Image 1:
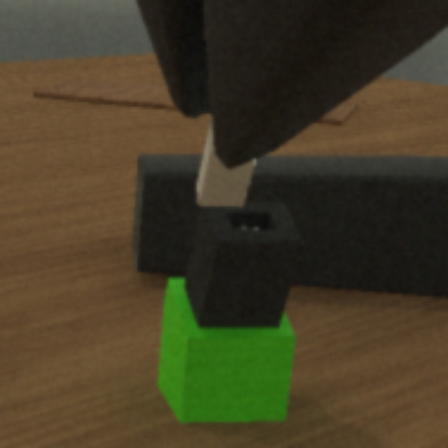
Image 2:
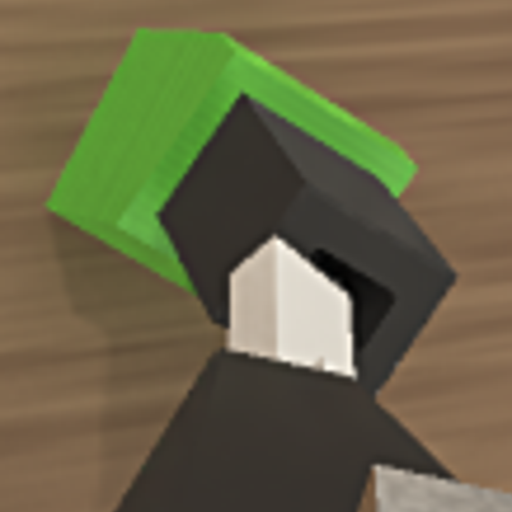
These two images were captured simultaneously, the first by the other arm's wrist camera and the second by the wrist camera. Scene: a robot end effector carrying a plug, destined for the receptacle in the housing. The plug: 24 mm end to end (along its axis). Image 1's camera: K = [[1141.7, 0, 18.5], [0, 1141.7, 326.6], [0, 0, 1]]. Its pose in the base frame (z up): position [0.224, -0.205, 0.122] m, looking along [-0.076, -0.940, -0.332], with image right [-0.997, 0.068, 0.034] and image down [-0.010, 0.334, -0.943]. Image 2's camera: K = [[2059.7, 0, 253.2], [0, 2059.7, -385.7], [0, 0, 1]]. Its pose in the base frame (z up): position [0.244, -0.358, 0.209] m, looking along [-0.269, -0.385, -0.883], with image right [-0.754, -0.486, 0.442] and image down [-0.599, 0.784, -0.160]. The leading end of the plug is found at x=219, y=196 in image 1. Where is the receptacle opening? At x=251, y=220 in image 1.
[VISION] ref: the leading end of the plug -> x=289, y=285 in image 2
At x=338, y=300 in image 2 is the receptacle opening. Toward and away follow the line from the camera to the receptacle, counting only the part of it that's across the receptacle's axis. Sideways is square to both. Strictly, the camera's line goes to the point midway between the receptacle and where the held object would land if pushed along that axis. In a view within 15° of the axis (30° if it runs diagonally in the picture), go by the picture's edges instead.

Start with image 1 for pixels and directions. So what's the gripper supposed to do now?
Tilt the plug's back end 18 degrees farther from the camera, pivoting on its tip. Roll it 7 degrees counterclockwise, as seen from its back end. Move the plug 6 mm right and 2 mm farther from the camera. Then slide it straight in.
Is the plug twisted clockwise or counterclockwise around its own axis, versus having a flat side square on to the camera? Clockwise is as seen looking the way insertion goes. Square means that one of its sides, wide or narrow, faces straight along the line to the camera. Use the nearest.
counterclockwise
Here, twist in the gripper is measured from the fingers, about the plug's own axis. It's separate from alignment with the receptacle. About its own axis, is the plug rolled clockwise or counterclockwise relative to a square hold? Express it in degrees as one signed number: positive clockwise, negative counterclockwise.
30
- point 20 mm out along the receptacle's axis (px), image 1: x=279, y=108
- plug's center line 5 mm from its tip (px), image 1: x=224, y=175
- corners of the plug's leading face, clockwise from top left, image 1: x=196, y=184, x=241, y=185, x=243, y=208, x=198, y=206
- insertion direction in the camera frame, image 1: [-0.07, 0.77, 0.64]
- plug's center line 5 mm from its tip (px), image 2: x=290, y=335
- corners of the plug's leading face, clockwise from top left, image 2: x=227, y=274, x=275, y=232, x=351, y=296, x=302, y=337
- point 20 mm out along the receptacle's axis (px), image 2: x=439, y=453
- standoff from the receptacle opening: 4 mm
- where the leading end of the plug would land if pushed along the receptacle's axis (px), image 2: x=271, y=256
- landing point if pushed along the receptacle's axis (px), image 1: x=214, y=219
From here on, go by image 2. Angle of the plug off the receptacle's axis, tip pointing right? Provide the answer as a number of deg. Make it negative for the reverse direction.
18
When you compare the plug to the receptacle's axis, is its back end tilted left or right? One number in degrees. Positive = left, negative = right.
18
